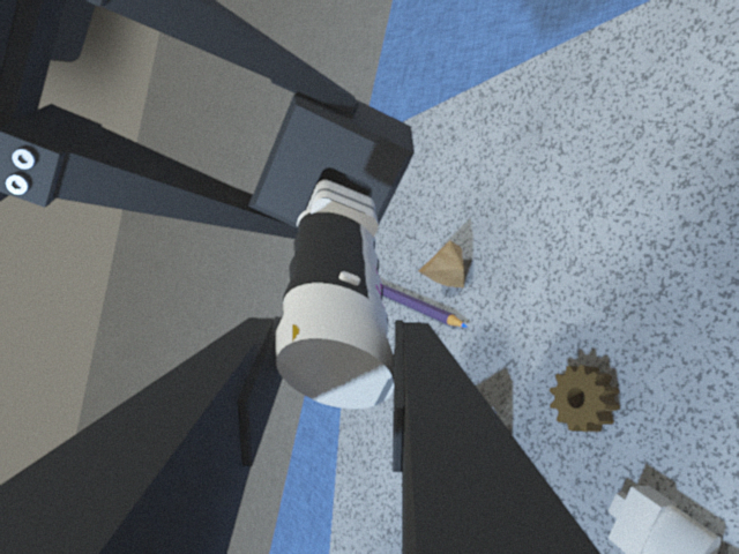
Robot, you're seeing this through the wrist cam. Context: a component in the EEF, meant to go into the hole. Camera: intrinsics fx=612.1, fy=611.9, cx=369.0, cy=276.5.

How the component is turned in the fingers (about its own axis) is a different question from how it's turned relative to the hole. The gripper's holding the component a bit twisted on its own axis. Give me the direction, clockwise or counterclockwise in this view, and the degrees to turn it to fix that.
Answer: Counterclockwise, 23°

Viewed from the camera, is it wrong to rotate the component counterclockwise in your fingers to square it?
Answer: No

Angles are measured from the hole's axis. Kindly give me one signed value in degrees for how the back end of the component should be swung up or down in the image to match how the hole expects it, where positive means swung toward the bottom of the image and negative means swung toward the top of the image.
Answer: -2°

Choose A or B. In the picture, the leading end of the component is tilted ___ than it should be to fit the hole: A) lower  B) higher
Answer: B

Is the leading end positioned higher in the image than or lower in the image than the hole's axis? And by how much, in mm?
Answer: higher, 2.1 mm

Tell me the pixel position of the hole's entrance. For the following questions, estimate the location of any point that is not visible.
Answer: (339, 200)

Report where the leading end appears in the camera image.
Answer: (337, 212)

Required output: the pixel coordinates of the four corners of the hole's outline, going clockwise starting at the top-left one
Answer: (324, 164), (375, 188), (352, 236), (303, 213)

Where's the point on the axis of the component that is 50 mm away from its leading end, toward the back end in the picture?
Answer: (336, 286)

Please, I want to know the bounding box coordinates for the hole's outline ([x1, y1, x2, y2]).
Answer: [303, 164, 375, 236]

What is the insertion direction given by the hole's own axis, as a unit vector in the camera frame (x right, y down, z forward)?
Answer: [0.05, -0.36, 0.93]

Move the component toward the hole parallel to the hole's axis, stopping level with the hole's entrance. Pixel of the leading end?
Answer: (343, 194)

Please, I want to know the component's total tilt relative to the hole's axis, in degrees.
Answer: 6 degrees
